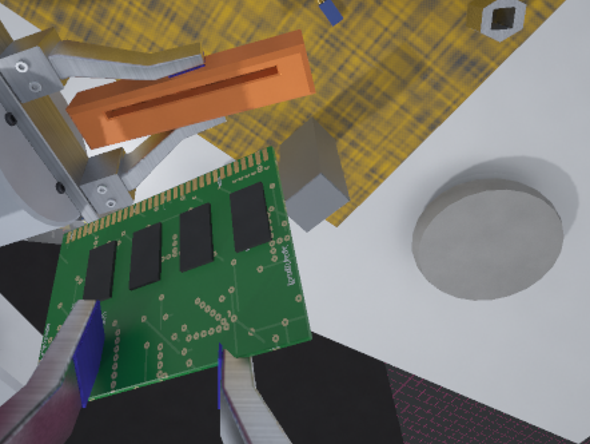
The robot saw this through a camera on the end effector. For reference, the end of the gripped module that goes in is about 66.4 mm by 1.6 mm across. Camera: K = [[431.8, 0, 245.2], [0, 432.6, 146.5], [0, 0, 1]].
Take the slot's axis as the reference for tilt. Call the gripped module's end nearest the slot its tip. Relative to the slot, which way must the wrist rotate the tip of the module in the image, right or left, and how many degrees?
Right, 11 degrees
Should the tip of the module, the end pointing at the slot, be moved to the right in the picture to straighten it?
Yes
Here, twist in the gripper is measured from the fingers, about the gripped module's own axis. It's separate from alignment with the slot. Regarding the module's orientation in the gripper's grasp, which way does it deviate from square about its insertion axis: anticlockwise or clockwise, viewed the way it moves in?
Anticlockwise
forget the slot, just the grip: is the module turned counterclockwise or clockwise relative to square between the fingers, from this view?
counterclockwise
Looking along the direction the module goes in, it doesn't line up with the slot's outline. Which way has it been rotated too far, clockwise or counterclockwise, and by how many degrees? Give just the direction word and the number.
counterclockwise 11
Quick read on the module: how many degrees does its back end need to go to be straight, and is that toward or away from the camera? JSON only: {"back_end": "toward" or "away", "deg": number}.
{"back_end": "toward", "deg": 10}
